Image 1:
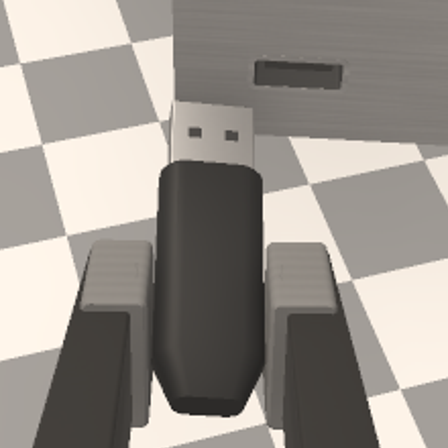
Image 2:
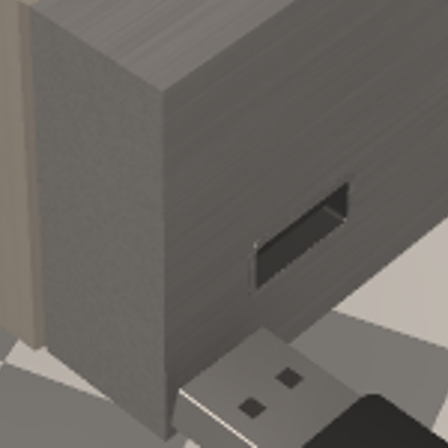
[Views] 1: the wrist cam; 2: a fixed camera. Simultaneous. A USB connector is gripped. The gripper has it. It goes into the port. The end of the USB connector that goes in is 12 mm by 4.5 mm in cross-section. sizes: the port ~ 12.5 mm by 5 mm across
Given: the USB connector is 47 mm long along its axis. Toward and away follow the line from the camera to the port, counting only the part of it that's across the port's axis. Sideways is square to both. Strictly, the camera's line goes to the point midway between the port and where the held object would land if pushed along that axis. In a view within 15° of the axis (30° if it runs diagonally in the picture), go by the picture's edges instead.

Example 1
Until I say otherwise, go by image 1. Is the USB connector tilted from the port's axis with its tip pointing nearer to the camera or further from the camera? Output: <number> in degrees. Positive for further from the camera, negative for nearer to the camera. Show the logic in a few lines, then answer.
If it were straight, the USB connector would be seen about 46° from end-on
It's seen about 51° from end-on
Its tail end leans 51 - 46 = 5° further from the camera, so its tip points nearer to the camera
Answer: -5
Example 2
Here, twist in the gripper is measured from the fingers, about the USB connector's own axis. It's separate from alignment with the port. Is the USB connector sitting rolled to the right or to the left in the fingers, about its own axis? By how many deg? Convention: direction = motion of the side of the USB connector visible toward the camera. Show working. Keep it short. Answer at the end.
Across its tip, its midline runs from (170, 109) to (251, 116)
Square in the fingers, that would run from (170, 112) to (252, 113)
So it's rolled about 7° to the right
Answer: right, 7 degrees
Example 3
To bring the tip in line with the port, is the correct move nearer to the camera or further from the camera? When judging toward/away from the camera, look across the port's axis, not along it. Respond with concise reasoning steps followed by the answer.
Image 1: tip at (211, 112), port at (298, 74)
Image 2: tip at (216, 374), port at (302, 234)
Let g be the gap along the axis, d the offset away from image 1's camera, and s the offset to the right in image 1
s ≈ -12.2 mm
In image 1 it looks 5.8 mm out along the axis: 0.69 g + 0.72 d + 0.04 s = 5.8
In image 2 it looks 14.4 mm across the axis (down is positive): 0.62 d - 0.78 s = 14.4
Solving: g = 0.9 mm, d = 7.9 mm
Answer: nearer
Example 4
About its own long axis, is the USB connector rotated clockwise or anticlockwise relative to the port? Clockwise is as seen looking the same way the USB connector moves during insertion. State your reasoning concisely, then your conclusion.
Across its tip, its midline runs from (170, 109) to (251, 116)
Matched to the port, that would run from (170, 112) to (252, 113)
So it's rolled about 7° clockwise
Answer: clockwise
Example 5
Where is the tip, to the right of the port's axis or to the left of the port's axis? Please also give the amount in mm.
left, 12.2 mm
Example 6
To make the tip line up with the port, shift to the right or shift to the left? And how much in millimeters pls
right, 12.2 mm
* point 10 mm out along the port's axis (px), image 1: (296, 125)
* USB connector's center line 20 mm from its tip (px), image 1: (209, 226)
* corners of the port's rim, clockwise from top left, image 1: (254, 59), (343, 64), (340, 90), (253, 85)
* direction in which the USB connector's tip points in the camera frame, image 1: [0.00, -0.84, 0.54]
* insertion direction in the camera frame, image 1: [0.06, -0.79, 0.62]
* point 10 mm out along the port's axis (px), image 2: (389, 292)
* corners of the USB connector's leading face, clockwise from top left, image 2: (176, 389), (261, 323), (253, 359), (169, 425)
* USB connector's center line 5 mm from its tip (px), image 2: (260, 406)
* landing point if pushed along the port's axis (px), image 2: (208, 368)
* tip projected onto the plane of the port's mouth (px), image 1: (211, 108)
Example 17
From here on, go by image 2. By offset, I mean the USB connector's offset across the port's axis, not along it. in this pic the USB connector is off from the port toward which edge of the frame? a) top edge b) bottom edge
b
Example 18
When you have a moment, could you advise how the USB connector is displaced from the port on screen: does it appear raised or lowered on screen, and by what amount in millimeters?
Lowered, 14.4 mm
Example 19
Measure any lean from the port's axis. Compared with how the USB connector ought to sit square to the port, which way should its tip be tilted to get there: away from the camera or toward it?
Away from the camera
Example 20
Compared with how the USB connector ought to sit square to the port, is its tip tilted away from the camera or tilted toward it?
Toward it
